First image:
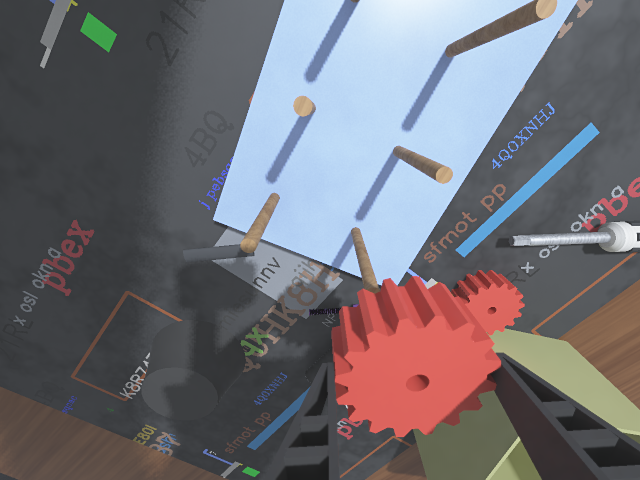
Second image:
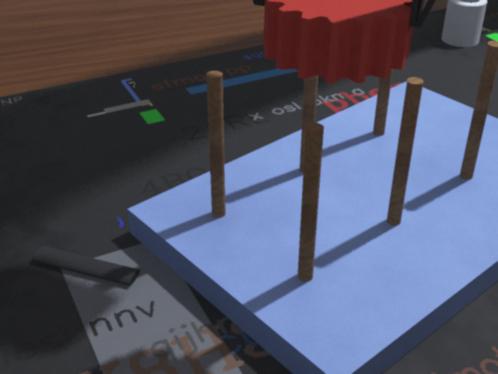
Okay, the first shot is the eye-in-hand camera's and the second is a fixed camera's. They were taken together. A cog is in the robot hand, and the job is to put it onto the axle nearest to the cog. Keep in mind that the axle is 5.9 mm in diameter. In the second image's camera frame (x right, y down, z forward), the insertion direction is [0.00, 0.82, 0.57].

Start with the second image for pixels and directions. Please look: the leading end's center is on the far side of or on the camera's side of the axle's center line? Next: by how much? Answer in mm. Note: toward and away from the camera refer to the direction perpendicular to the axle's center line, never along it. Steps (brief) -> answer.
The second image: leading end at x=334, y=51, axle at x=314, y=127
The first image: leading end at x=399, y=335, axle at x=373, y=293
Let g be the gap along the axis, d the offset away from the second image's camera, and s the offset to the right in the second image
s ≈ 4.6 mm
In the second image it looks 23.1 mm out along the axis: 0.87 g + 0.49 d - 0.01 s = 23.1
In the first image it looks 14.4 mm out along the axis: 0.59 g - 0.81 d - 0.01 s = 14.4
Solving: g = 26.0 mm, d = 1.1 mm
Answer: 1.1 mm to the far side
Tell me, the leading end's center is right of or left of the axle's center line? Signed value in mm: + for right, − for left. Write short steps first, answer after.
Leading end at x=334, y=51, axle at x=314, y=127
Gap along the axis ≈ 26.1 mm
Pushed straight on, it lands at x=329, y=126
Its miss has a component of 14.1 px right
Scale that way ≈ 3.1 px/mm
Offset = 14.1 / 3.1 = 4.5 mm
Answer: +4.5
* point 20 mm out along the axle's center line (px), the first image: x=382, y=327
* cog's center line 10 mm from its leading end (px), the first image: x=409, y=360
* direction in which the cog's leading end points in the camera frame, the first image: [-0.04, -0.39, 0.92]
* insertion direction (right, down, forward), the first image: [-0.02, -0.38, 0.92]
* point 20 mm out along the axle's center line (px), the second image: x=318, y=70
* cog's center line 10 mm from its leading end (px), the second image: x=337, y=19
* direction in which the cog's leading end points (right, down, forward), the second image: [-0.01, 0.81, 0.58]
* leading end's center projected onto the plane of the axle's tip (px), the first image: x=383, y=288
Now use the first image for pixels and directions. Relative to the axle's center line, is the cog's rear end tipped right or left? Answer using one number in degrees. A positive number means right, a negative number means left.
+1
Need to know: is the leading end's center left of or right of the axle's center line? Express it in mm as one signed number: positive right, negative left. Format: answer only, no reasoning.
+4.6
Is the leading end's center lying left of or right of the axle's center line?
right
